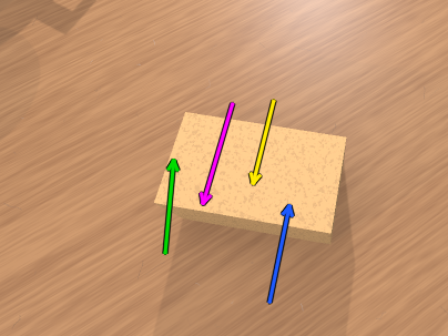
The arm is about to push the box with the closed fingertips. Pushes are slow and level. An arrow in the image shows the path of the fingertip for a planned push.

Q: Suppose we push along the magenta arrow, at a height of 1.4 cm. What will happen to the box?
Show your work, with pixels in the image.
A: The push goes from (232, 104) to (203, 203).
In the image, it goes mostly down.
The center of mass is at (260, 180). Projected to the push's height, it's at (262, 184).
The push's line passes left of the center of mass.
Pushing down, left of the center of mass, turns it counterclockwise.
Answer: It slides, and turns counterclockwise by about 45° (seen from above).
